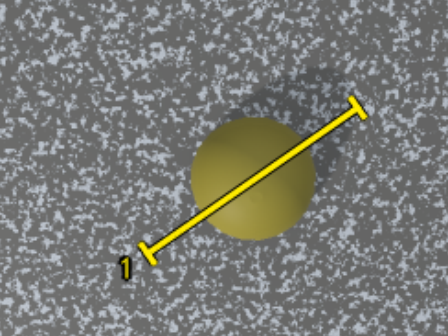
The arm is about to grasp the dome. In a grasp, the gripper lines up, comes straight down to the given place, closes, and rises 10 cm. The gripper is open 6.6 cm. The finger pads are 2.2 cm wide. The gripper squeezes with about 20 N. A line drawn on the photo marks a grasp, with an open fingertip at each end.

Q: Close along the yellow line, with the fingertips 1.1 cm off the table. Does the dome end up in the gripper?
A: No
